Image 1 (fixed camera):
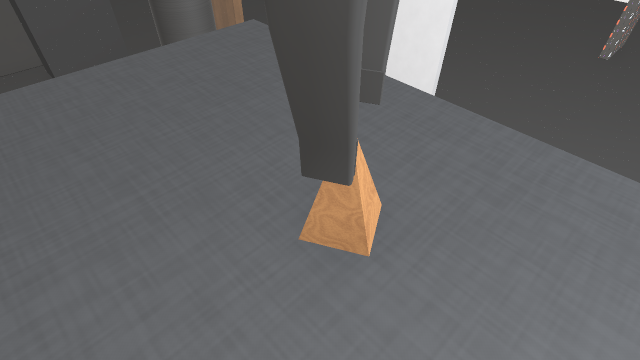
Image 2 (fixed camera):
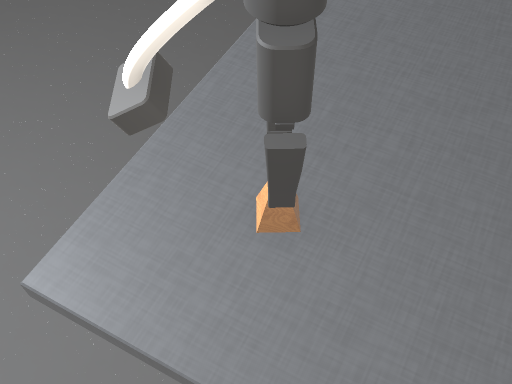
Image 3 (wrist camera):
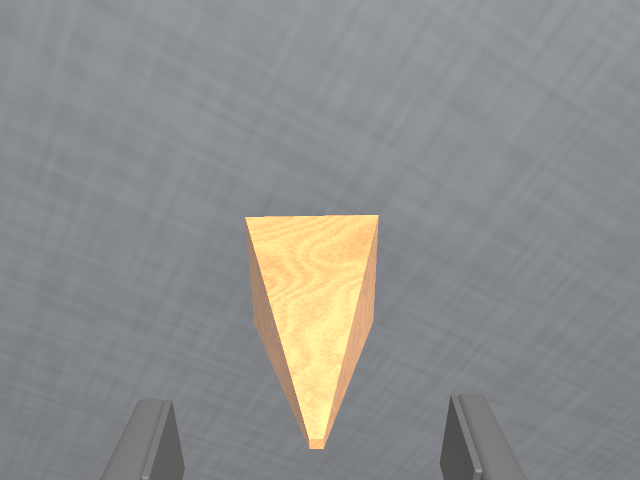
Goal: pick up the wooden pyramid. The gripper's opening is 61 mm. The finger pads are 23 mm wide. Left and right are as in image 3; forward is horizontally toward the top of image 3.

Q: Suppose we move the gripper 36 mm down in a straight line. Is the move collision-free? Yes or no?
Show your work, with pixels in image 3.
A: Path of the gripper's tip: (312, 432) to (311, 333)
Height above the table: 67 mm to 31 mm
Nothing is in the way.
Answer: Yes
